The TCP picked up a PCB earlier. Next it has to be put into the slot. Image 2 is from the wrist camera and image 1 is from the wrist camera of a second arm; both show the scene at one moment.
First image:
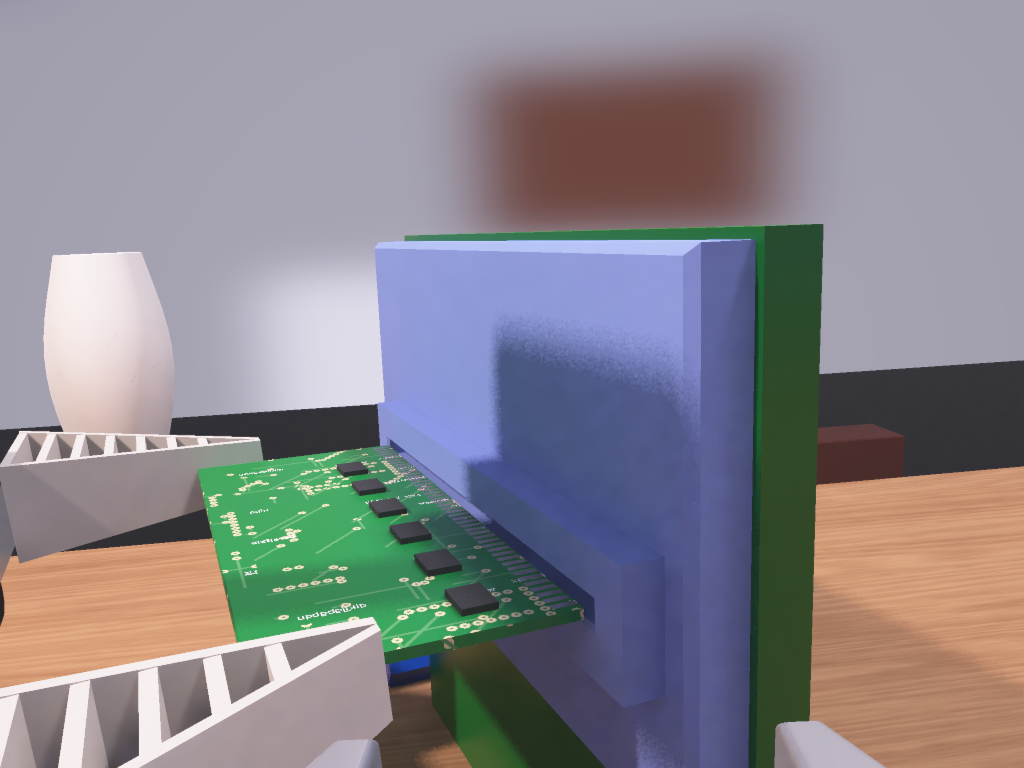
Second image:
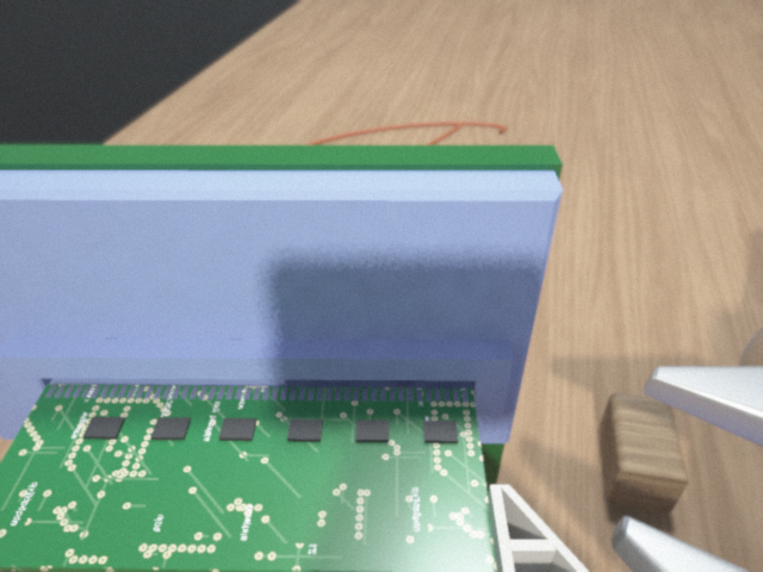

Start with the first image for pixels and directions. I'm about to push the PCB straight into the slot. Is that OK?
Yes. It's lined up and straight, so slide it straight in.
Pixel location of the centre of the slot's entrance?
[460, 506]
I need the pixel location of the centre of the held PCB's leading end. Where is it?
[459, 507]
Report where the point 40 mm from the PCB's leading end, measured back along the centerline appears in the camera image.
[224, 544]
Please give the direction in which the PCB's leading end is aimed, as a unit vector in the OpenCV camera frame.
[0.92, -0.10, 0.38]
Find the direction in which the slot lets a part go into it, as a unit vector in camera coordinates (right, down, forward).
[0.92, -0.11, 0.39]
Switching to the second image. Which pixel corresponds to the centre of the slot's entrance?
[257, 386]
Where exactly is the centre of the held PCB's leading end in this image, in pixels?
[259, 388]
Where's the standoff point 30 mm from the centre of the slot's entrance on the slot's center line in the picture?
[230, 509]
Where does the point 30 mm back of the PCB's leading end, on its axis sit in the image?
[230, 510]
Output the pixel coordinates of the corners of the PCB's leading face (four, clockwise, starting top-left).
[58, 383], [462, 387], [461, 392], [60, 388]
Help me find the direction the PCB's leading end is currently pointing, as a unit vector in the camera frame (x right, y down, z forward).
[0.02, -0.63, 0.78]
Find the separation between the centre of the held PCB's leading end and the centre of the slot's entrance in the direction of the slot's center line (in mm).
0.5 mm
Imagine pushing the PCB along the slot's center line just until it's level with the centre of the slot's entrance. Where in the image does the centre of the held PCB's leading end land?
[259, 386]
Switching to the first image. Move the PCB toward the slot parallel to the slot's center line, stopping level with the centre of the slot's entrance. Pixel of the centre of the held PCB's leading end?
[461, 506]
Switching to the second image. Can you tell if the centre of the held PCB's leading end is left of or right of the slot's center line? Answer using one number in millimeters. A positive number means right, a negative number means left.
0.4
